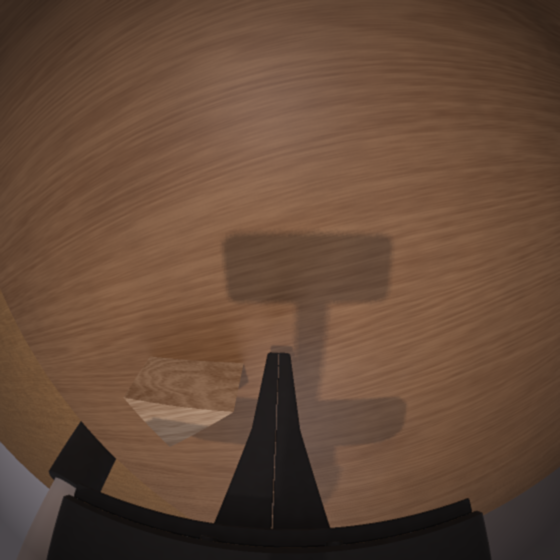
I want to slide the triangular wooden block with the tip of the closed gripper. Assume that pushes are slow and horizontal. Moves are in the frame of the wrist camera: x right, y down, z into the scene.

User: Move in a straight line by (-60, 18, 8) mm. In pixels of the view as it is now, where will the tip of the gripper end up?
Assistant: (169, 377)

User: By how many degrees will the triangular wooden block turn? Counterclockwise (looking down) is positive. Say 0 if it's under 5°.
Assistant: 0

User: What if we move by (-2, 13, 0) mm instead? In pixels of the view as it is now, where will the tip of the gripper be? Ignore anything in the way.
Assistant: (275, 379)

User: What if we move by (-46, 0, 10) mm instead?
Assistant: (190, 347)

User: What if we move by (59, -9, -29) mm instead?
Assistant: (428, 345)

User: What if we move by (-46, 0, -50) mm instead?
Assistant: (134, 389)
